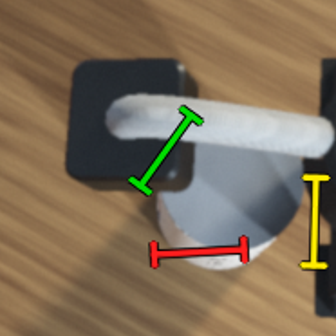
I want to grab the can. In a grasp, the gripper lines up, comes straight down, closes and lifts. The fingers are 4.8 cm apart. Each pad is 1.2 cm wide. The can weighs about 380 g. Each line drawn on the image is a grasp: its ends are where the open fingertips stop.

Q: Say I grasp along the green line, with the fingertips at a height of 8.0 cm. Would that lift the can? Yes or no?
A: No
